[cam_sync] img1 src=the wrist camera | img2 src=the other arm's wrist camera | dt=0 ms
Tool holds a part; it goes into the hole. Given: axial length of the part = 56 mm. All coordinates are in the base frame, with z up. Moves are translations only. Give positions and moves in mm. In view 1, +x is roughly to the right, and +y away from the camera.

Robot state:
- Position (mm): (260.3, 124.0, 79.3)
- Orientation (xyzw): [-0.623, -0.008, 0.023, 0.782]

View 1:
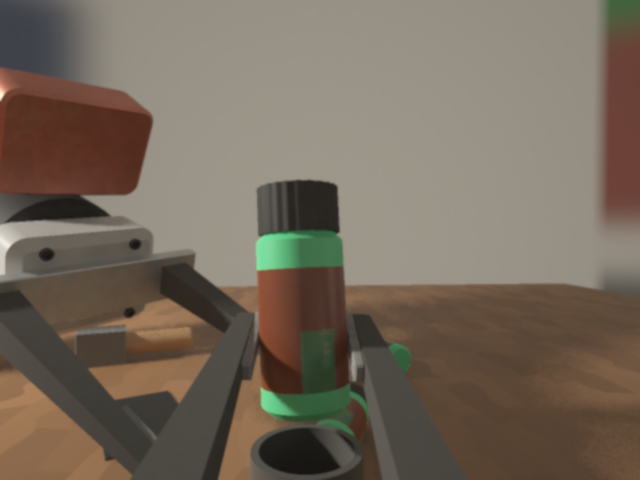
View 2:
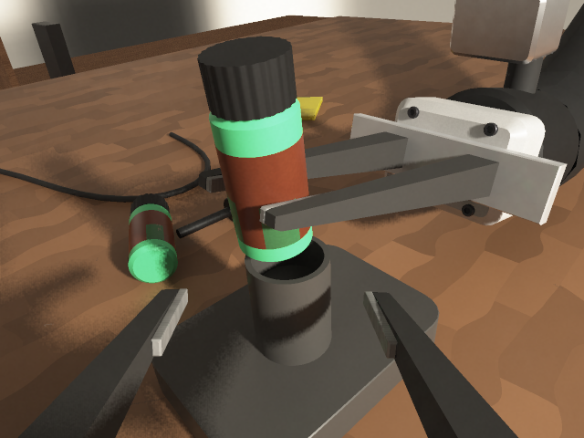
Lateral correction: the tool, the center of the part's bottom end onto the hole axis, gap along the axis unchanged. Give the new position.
(260.6, 120.1, 79.3)
